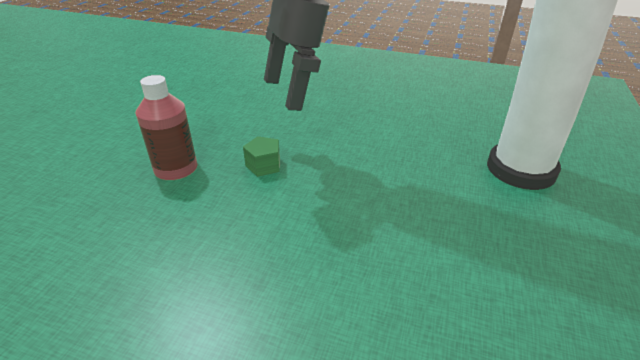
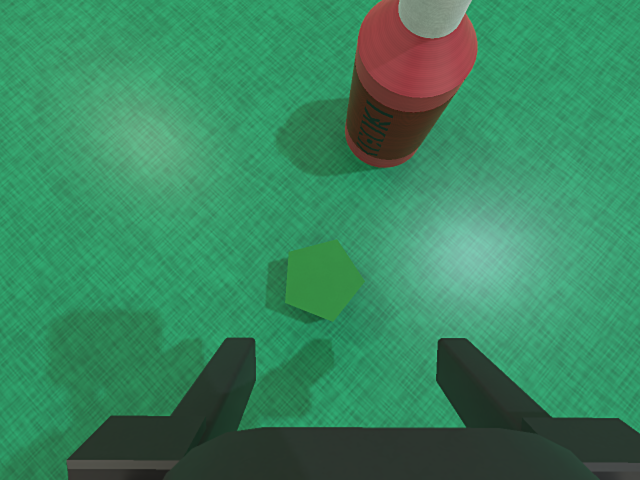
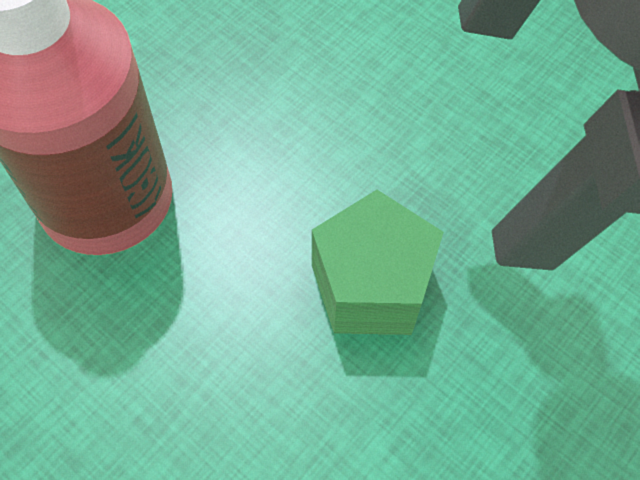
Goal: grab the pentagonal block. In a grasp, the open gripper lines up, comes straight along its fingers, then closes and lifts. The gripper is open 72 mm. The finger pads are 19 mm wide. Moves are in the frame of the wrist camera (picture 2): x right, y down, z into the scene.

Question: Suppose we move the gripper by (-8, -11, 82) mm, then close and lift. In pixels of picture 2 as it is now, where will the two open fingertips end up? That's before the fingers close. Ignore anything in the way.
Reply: (268, 296) and (379, 297)

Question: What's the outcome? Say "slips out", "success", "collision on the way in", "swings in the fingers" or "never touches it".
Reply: success
